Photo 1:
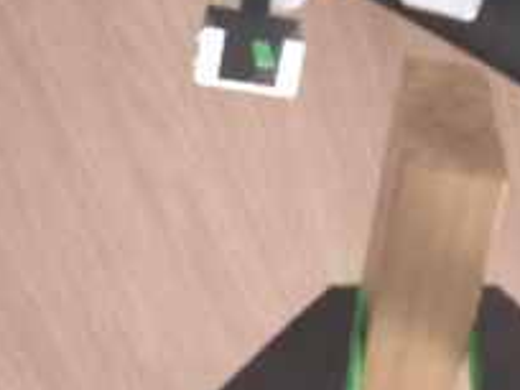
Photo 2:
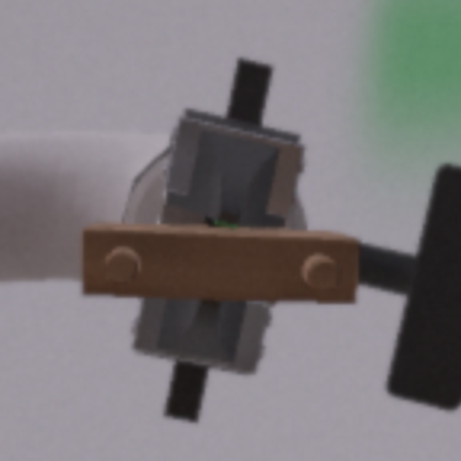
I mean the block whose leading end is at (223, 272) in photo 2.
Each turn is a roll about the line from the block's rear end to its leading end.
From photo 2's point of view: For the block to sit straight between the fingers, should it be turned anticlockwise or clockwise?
Clockwise

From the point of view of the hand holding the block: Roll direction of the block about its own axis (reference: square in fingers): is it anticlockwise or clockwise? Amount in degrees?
10° clockwise

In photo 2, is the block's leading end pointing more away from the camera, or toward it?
Toward
